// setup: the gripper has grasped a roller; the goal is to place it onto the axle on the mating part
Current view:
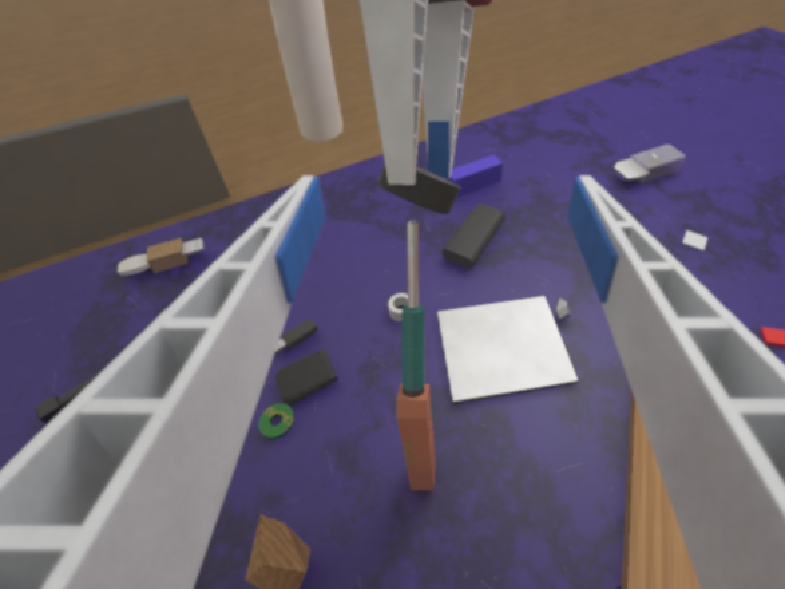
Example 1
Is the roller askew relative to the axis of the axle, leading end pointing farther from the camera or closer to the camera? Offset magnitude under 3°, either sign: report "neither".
neither
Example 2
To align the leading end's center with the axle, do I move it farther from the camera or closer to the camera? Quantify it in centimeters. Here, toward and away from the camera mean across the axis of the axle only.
Hard to tell from this view: probably between 0.70 cm closer and 1.10 cm farther. A closer look or another angle would help.
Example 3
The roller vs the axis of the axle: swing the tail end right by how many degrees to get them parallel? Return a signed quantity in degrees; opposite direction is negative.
-23
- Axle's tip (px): [413, 220]
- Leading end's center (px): [413, 198]
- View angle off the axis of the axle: 80°
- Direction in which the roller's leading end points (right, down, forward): [-0.40, 0.91, 0.09]
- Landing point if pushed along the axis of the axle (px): [413, 219]
